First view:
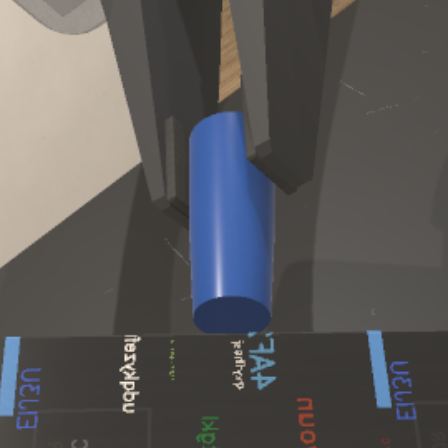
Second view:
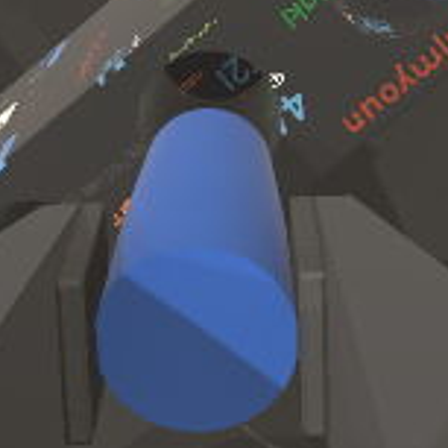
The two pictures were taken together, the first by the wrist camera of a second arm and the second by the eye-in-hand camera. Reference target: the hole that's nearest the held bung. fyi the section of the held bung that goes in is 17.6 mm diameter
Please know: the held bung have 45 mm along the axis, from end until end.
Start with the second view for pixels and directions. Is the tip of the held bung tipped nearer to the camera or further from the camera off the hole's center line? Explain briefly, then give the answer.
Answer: If it were straight, the held bung would be seen about 17° from end-on
It's seen about 20° from end-on
Its rear end leans 20 - 17 = 3° further from the camera, so its tip points nearer to the camera
So: Nearer

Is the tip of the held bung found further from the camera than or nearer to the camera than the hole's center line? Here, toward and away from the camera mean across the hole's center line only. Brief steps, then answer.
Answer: The second view: tip at [208, 167], hole at [209, 120]
The first view: tip at [232, 318], hole at [226, 367]
Let g be the gap along the axis, d the offset away from the second view's camera, and s the offset to the right in the second view
s ≈ 0.3 mm
In the second view it looks 5.6 mm out along the axis: 0.27 g + 0.96 d = 5.6
In the first view it looks 9.4 mm out along the axis: 0.88 g - 0.35 d - 0.31 s = 9.4
Solving: g = 11.8 mm, d = 2.5 mm
So: Further
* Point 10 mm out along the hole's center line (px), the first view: [224, 320]
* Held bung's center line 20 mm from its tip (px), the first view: [231, 235]
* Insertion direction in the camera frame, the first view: [0.05, 0.88, -0.47]
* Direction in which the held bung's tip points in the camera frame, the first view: [0.02, 0.86, -0.51]
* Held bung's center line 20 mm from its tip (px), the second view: [204, 232]
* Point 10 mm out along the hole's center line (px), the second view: [208, 142]
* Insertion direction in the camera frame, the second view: [0.00, -0.26, 0.97]
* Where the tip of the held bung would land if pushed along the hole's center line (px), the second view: [210, 140]
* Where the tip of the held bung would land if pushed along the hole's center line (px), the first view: [234, 372]

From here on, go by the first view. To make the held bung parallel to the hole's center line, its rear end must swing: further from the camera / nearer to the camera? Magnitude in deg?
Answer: Nearer, 2 degrees

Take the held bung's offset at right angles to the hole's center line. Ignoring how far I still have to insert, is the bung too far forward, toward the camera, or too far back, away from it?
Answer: It's too far back.
